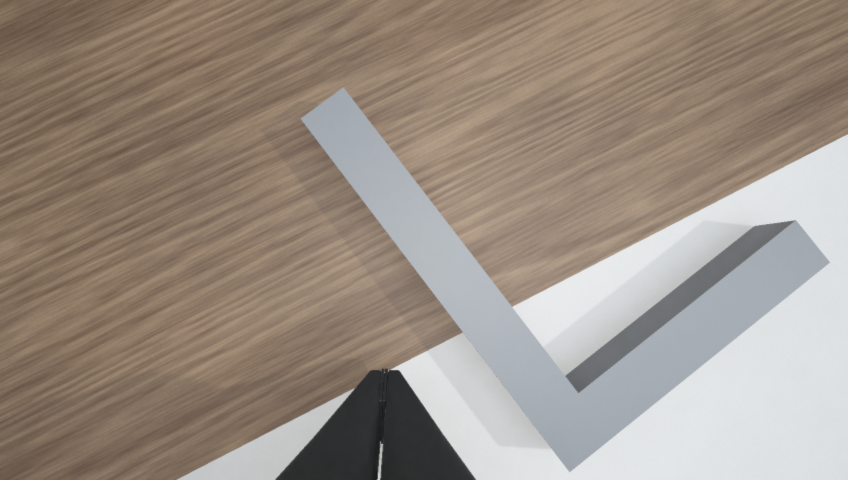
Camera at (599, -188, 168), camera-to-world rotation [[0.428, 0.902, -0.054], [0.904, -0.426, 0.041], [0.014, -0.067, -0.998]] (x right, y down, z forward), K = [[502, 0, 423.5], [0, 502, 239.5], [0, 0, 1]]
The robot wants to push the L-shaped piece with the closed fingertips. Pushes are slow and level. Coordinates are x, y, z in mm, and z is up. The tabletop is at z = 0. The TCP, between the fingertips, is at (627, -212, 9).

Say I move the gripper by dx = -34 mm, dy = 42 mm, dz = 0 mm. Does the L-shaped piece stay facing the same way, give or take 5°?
No.

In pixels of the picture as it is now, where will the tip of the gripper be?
(461, 233)

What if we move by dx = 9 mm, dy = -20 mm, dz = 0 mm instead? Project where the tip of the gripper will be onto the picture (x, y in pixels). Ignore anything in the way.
(340, 444)
